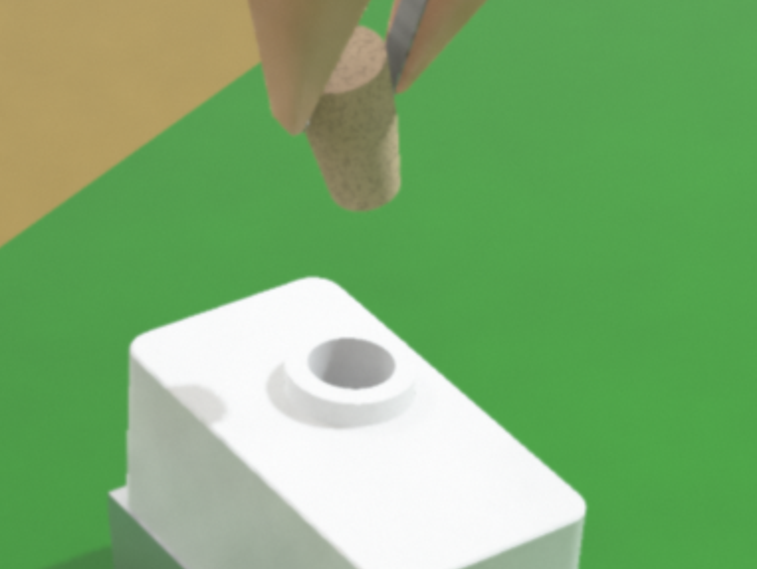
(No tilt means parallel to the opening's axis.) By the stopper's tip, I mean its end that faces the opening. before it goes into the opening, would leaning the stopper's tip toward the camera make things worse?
no
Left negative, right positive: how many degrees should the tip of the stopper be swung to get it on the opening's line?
-12°
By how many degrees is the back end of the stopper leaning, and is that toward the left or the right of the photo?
12°, toward the left.
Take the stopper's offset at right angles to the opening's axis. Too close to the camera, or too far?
Too far.
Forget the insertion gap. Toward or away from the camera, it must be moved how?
Toward the camera
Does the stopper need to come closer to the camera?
Yes.
